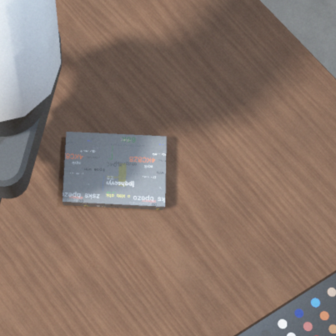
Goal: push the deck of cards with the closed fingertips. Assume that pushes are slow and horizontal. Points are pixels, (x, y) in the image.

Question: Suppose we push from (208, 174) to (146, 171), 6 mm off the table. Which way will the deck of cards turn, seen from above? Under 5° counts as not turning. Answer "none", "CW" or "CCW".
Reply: none

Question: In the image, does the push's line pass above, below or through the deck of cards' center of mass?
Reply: Through it

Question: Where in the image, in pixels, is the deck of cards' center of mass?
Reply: (114, 170)
